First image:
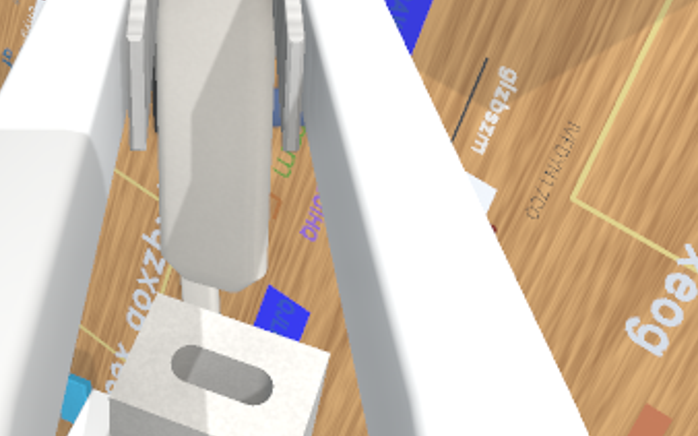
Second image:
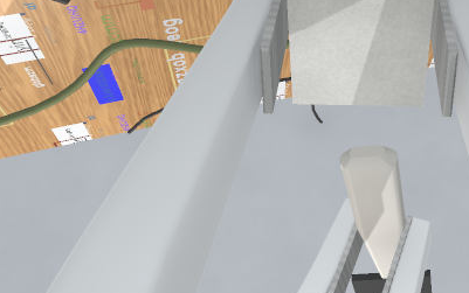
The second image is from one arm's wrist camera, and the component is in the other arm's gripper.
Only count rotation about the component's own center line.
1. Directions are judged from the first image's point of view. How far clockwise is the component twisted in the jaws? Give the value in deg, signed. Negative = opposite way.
21
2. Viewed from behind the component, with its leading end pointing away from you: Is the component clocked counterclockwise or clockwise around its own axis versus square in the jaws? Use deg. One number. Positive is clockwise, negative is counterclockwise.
21
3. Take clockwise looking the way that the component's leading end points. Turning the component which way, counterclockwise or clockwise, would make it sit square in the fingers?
Counterclockwise
